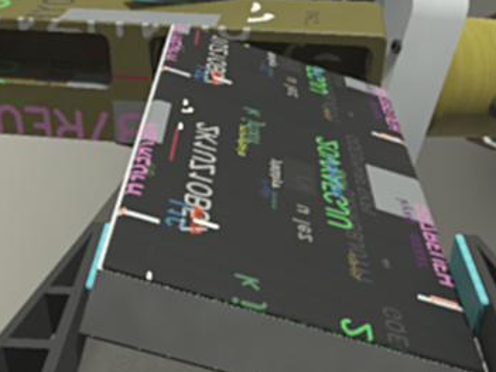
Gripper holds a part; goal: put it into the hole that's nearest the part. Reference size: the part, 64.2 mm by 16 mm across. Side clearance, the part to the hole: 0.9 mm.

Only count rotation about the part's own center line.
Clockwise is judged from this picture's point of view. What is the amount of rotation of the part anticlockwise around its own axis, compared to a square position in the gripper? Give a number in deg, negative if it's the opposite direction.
-18
